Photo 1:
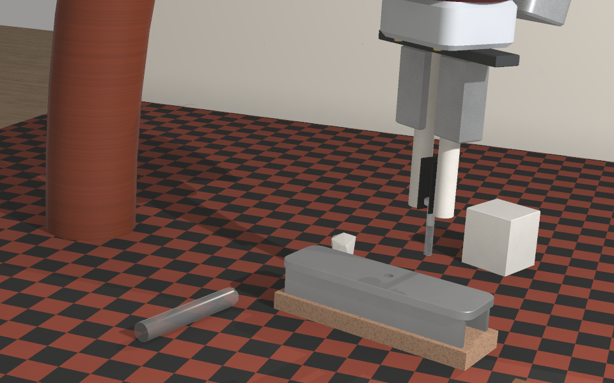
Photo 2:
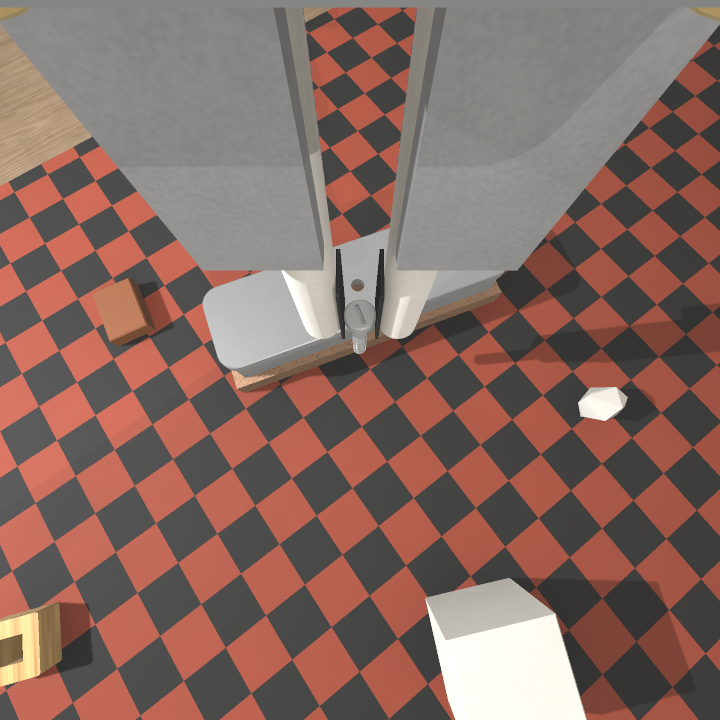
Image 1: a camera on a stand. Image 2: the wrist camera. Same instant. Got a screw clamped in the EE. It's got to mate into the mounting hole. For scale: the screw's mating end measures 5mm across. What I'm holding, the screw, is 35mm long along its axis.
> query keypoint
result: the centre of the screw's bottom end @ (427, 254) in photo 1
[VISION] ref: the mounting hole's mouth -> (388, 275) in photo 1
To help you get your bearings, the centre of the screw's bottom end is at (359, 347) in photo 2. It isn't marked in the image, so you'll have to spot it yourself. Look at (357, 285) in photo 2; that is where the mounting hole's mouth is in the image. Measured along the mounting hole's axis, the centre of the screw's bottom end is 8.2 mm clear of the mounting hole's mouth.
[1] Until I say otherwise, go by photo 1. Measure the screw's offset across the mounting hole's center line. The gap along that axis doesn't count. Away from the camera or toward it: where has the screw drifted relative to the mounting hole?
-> Away from it

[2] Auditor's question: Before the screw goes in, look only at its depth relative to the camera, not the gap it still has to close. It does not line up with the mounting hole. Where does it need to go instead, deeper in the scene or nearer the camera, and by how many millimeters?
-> Nearer the camera, 19.8 mm

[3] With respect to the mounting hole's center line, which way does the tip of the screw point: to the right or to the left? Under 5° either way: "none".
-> none

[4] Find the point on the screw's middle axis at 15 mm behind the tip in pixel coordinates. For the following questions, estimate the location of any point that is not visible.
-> (429, 230)

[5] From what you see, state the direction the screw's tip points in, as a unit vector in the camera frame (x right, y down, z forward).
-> [-0.05, 0.96, 0.28]

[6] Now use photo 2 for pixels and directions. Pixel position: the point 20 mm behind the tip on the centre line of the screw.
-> (359, 330)

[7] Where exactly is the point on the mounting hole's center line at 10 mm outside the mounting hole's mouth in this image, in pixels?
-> (357, 273)

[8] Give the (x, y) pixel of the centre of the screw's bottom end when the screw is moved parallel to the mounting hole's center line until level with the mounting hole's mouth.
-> (359, 353)

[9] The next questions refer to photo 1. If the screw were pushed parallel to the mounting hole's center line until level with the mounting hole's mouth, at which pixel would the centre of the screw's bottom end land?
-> (426, 267)
